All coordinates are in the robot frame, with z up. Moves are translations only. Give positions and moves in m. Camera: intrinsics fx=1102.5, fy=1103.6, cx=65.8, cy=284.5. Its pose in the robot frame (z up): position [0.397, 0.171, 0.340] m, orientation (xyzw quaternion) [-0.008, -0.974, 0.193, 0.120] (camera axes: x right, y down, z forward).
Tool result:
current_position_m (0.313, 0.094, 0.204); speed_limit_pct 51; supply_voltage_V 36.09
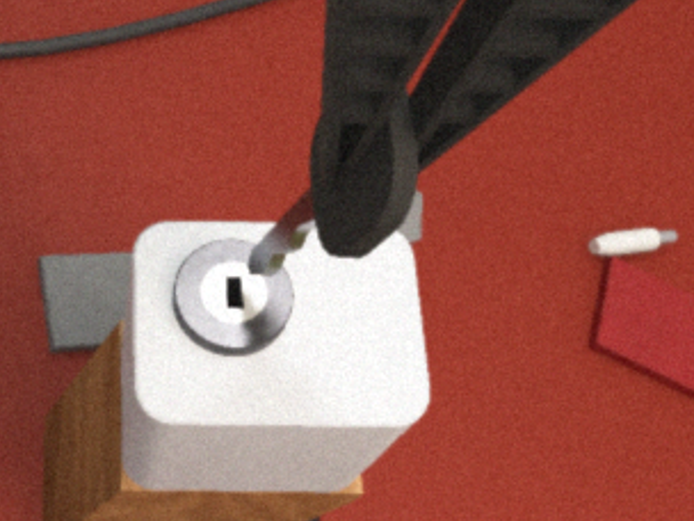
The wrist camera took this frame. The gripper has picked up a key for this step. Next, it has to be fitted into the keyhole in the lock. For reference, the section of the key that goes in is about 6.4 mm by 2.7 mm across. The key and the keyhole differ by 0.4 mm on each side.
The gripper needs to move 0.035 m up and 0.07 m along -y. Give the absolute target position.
(0.313, 0.024, 0.239)
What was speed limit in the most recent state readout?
51%
